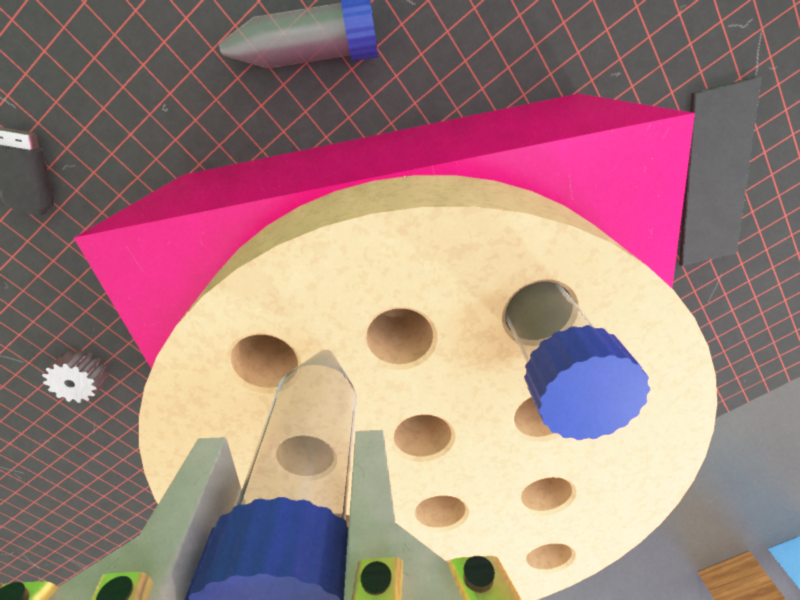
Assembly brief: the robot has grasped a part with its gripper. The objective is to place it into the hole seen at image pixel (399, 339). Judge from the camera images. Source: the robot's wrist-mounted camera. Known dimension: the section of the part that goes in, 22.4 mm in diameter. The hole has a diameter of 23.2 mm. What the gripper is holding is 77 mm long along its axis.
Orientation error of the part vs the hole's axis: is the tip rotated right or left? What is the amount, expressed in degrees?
Right, 1°

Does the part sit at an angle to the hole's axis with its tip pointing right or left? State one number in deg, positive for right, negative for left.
1

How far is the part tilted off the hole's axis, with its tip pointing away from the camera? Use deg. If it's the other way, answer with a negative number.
1
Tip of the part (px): (325, 356)
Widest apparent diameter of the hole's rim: 67 px
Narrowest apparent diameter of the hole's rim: 56 px
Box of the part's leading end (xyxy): [317, 349, 334, 363]
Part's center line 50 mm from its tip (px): (297, 486)
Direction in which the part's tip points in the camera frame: [-0.04, -0.46, 0.89]
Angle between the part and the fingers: 1°
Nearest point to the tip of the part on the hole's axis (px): (400, 355)
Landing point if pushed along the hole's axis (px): (328, 340)
